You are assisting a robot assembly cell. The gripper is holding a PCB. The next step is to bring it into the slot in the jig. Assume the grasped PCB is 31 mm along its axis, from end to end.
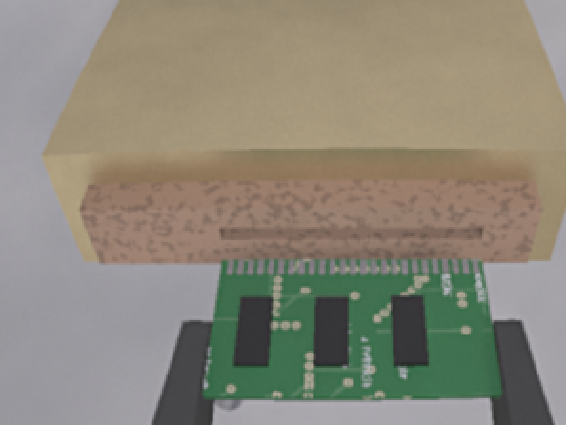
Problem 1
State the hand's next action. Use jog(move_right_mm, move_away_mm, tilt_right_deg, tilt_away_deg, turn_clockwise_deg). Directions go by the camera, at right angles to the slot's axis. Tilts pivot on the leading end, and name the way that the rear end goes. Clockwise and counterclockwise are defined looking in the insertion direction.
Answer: jog(0.0, -0.9, 0, 0, 0)

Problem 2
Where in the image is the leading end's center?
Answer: (351, 261)

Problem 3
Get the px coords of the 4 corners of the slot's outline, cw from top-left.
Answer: (219, 228), (483, 228), (481, 239), (222, 240)

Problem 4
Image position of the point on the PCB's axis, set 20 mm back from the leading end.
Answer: (352, 346)

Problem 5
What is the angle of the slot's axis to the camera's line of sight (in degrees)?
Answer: 47

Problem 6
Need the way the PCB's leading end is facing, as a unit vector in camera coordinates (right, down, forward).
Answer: [-0.01, -0.76, 0.65]

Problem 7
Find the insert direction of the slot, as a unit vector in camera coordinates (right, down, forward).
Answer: [-0.01, -0.76, 0.65]

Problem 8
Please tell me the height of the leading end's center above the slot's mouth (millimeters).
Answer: 6.4

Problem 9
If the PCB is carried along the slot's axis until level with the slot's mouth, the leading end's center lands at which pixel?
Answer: (351, 237)
